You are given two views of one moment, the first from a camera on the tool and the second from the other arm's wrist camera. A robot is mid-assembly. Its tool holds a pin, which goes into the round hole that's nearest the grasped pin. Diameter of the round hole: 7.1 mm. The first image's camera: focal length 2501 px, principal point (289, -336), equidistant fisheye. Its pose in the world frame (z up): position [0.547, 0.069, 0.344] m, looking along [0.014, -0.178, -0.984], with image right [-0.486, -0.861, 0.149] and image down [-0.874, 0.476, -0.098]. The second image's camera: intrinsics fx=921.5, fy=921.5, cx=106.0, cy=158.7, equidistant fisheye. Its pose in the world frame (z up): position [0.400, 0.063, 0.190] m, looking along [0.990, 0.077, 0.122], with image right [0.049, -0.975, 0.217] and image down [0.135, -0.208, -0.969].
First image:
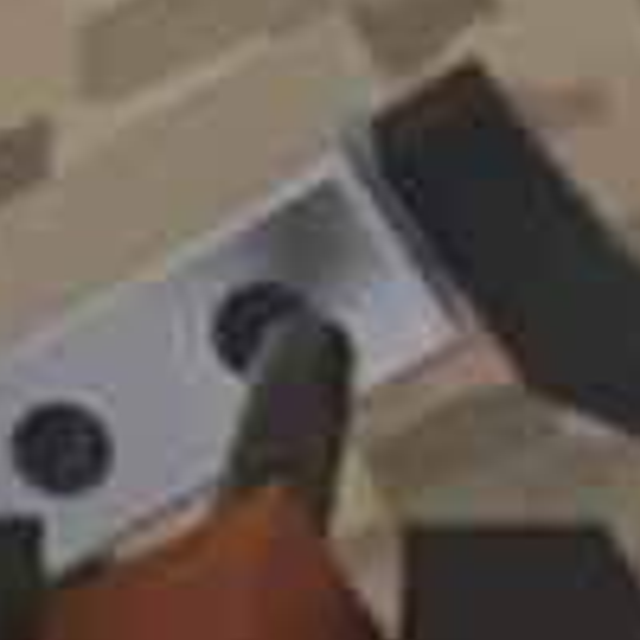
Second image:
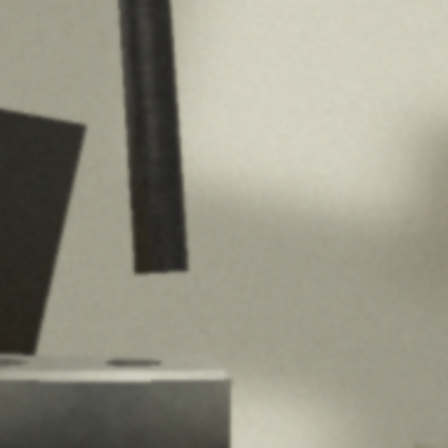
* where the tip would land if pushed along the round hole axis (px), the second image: (161, 363)

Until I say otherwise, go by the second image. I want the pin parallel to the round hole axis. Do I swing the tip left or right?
left
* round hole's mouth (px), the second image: (133, 362)

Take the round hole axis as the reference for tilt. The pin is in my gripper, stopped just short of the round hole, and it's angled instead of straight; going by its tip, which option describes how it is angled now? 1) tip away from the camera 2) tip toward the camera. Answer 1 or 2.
2

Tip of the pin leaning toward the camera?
Yes
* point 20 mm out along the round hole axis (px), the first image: (254, 437)
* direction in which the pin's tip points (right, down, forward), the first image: [0.08, -0.05, 1.00]
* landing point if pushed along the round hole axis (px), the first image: (308, 311)
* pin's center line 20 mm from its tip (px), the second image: (151, 108)

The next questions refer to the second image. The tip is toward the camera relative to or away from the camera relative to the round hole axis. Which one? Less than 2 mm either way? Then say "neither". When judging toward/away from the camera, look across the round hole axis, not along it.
neither
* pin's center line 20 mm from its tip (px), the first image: (280, 478)
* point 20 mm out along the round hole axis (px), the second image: (132, 196)
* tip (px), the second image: (161, 273)
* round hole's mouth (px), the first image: (262, 332)
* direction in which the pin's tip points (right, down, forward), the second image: [0.05, 0.99, -0.12]
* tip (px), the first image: (307, 363)
